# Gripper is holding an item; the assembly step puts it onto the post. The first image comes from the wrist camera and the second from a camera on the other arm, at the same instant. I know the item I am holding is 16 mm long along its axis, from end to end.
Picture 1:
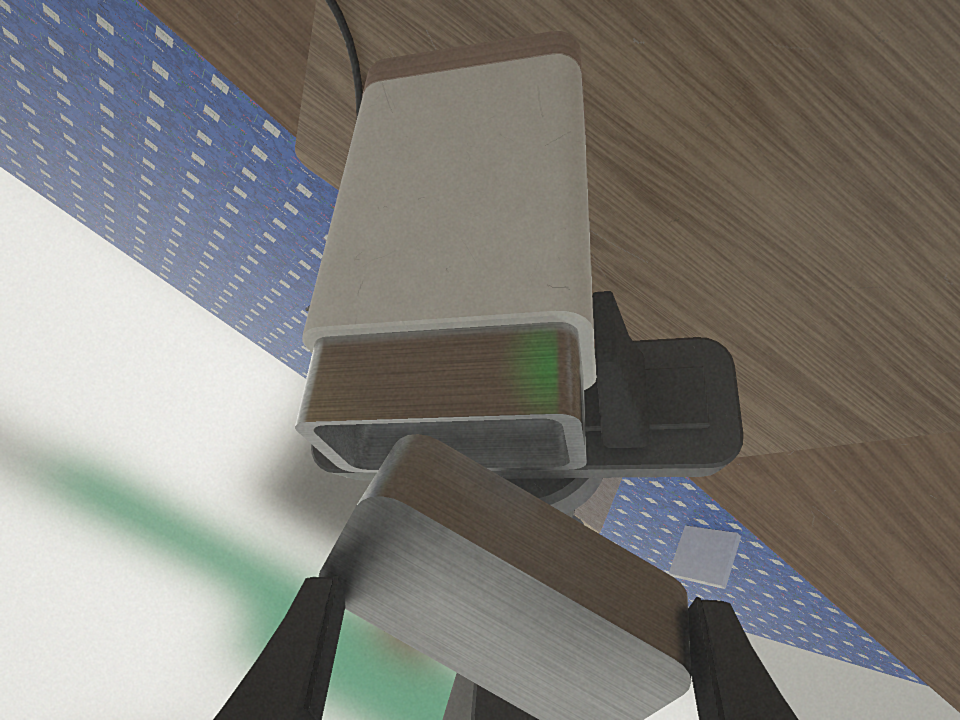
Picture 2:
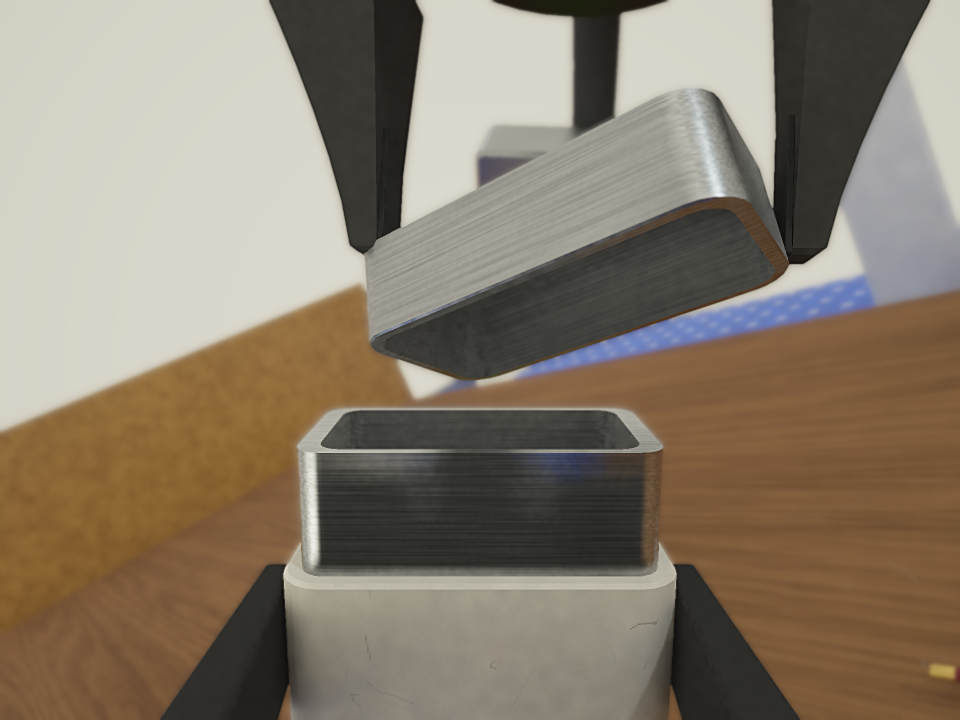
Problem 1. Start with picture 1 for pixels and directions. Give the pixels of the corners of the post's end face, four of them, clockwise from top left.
[287, 422], [579, 413], [587, 469], [344, 472]
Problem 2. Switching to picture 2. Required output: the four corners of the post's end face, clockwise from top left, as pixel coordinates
[330, 407], [629, 407], [670, 452], [289, 452]
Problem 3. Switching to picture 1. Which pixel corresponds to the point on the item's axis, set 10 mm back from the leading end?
[500, 601]
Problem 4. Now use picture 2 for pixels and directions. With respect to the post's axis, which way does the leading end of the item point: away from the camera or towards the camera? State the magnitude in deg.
30 degrees towards
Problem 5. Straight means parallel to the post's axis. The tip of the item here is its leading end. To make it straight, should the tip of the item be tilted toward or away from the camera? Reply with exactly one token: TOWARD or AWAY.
AWAY
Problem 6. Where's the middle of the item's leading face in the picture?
[569, 312]
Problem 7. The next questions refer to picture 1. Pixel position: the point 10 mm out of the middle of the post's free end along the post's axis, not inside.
[440, 497]
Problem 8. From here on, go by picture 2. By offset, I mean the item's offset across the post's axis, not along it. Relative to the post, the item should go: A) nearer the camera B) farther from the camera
B
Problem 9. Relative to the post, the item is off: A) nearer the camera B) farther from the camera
A
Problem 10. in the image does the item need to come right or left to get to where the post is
left
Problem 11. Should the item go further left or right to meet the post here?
left
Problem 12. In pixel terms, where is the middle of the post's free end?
[480, 427]
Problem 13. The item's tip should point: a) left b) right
a
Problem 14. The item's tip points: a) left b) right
b
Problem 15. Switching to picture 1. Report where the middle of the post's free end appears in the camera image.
[444, 447]
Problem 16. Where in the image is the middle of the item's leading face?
[513, 556]
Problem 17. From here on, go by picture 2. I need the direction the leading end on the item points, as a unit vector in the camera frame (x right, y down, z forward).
[0.11, 0.93, -0.35]
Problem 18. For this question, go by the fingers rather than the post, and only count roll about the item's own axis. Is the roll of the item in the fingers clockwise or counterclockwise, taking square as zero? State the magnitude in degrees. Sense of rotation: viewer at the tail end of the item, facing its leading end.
25 degrees clockwise
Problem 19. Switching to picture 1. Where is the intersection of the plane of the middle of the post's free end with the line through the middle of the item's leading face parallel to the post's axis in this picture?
[516, 457]
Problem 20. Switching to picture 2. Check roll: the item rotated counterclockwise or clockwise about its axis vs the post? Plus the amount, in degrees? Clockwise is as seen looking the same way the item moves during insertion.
34 degrees clockwise
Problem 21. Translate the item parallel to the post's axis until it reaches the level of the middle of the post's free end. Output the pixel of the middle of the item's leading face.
[567, 438]
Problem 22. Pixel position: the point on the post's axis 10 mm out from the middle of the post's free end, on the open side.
[480, 366]
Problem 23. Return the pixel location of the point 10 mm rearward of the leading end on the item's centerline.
[559, 252]
